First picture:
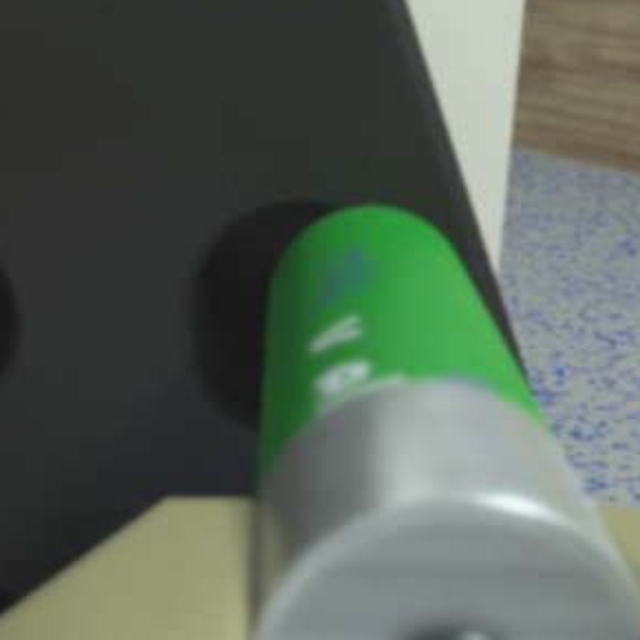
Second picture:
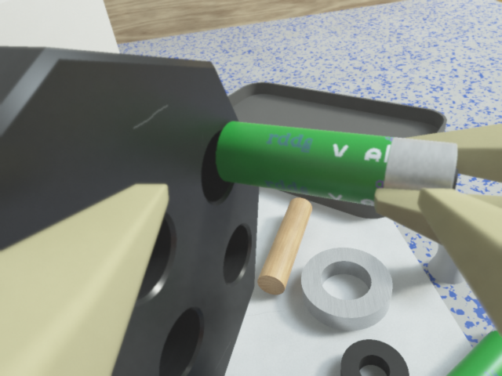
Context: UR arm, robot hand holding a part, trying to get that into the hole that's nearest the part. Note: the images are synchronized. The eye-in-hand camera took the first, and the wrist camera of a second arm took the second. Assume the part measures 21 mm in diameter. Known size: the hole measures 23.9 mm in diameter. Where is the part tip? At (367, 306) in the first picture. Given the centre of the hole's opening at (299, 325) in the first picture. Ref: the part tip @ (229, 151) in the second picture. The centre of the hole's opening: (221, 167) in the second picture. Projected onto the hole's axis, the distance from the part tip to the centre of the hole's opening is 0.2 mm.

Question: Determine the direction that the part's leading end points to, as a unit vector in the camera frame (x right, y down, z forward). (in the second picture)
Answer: [-0.91, -0.15, 0.39]
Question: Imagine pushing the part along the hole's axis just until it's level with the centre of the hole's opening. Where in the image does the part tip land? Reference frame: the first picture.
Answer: (367, 306)
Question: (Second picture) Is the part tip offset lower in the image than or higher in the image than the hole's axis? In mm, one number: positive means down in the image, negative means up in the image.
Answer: -6.0
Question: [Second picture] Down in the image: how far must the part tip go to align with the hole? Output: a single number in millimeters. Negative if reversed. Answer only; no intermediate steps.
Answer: 6.0
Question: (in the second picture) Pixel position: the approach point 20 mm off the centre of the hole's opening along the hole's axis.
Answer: (276, 176)
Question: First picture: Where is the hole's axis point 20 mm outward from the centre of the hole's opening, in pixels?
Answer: (301, 389)
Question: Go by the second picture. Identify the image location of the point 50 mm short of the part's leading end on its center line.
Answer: (377, 171)
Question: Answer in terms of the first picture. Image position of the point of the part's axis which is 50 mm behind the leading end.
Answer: (413, 513)
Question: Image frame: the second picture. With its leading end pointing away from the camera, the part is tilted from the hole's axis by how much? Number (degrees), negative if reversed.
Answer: 0
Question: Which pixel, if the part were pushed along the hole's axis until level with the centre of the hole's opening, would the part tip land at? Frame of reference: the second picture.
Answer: (229, 151)
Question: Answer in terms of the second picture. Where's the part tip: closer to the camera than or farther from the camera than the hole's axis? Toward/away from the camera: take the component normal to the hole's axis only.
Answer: farther
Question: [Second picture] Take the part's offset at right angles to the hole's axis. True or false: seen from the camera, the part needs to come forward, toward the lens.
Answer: True
